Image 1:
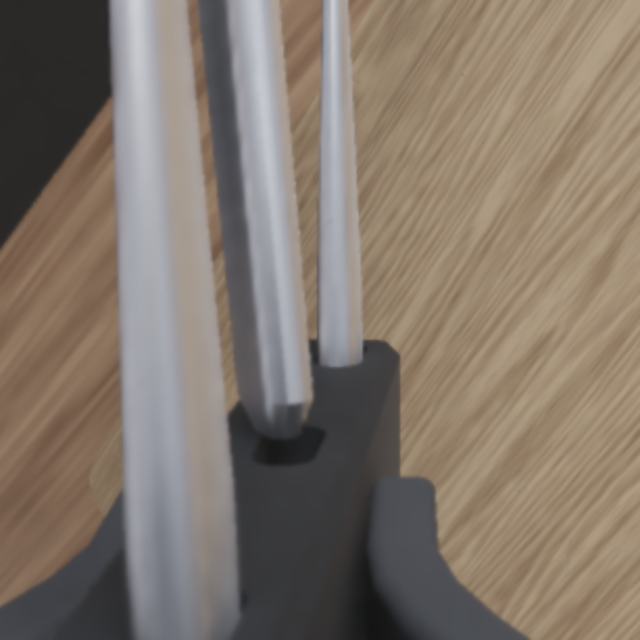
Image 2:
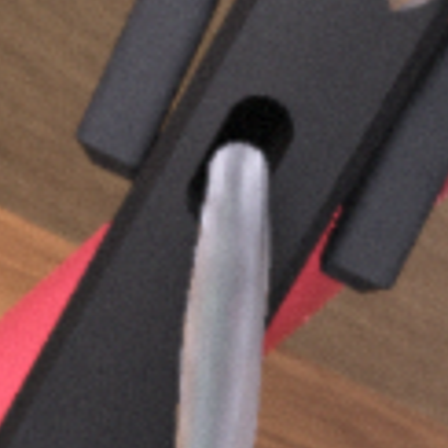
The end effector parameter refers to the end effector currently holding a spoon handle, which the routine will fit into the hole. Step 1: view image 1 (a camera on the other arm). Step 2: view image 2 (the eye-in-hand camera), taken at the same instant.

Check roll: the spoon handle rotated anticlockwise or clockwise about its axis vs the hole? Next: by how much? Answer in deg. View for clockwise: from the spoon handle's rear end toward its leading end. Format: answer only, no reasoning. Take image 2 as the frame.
31° anticlockwise
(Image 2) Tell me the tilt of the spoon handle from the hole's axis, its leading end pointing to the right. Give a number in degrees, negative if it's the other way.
-1
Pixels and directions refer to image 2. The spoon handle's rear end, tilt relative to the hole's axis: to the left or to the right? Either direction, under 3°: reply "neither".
neither
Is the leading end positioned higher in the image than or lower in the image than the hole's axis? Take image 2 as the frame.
Lower
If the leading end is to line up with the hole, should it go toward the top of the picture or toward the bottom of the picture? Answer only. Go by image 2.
Up
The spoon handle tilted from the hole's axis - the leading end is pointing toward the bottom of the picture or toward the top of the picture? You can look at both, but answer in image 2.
Up
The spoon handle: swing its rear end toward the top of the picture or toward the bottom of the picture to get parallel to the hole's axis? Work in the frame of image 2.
Up
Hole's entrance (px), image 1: [289, 444]
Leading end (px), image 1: [277, 432]
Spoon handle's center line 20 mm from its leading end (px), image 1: [259, 238]
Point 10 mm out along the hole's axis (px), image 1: [287, 349]
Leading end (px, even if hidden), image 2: [242, 196]
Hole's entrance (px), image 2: [239, 163]
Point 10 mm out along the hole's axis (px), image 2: [232, 186]
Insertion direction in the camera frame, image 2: [-0.06, -0.36, 0.93]
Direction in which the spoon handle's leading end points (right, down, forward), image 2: [-0.08, -0.46, 0.88]
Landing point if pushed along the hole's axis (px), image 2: [242, 195]
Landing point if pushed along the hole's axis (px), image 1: [277, 437]
